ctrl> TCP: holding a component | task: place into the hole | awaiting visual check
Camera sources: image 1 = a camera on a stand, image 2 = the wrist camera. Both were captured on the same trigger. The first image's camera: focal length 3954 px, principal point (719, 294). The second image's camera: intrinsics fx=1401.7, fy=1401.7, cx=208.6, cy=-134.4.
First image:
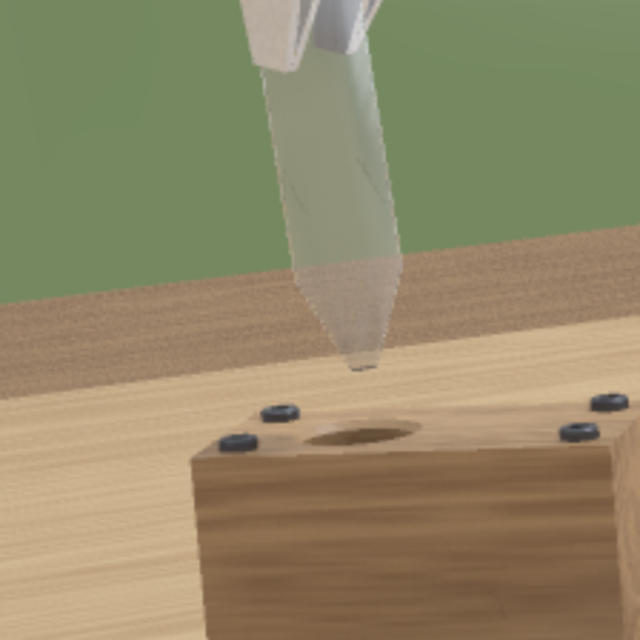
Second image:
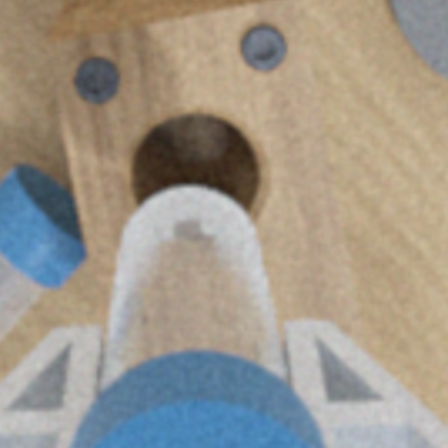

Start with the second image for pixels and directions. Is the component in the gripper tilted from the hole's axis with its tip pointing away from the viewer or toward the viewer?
Away
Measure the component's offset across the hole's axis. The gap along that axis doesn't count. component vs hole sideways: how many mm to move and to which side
1 mm, right
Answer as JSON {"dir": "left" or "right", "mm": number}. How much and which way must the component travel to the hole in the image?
{"dir": "right", "mm": 1}
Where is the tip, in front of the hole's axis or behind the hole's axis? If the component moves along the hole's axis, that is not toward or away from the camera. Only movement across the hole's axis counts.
Behind
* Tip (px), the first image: (364, 368)
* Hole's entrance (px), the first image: (357, 432)
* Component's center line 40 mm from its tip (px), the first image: (319, 91)
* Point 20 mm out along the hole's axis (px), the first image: (345, 294)
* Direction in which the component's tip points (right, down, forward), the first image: [0.14, 0.98, 0.13]
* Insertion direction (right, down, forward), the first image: [0.07, 0.98, 0.16]
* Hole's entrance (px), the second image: (195, 179)
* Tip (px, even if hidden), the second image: (188, 225)
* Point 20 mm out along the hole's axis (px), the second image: (198, 236)
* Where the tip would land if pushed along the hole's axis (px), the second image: (187, 199)
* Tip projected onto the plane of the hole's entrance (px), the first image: (369, 433)
